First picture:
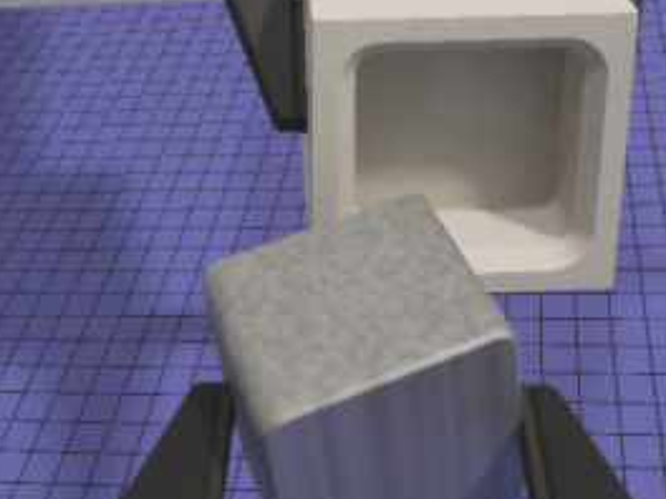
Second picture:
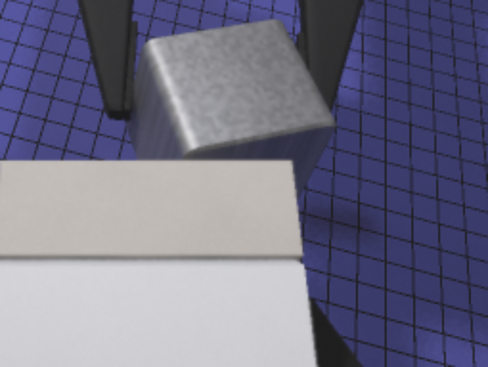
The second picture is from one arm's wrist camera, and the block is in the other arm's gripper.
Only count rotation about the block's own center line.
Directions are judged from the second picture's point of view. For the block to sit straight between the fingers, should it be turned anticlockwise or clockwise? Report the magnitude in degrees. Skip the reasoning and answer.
Anticlockwise, 7°

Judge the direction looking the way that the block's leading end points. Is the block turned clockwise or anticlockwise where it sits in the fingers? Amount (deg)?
Anticlockwise, 7°
